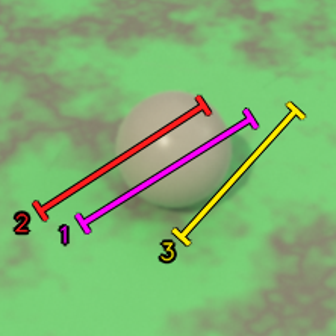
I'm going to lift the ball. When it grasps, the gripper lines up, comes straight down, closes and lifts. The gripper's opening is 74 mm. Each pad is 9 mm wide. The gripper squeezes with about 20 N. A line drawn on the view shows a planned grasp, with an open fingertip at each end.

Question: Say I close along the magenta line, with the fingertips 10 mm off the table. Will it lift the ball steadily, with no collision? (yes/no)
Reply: yes
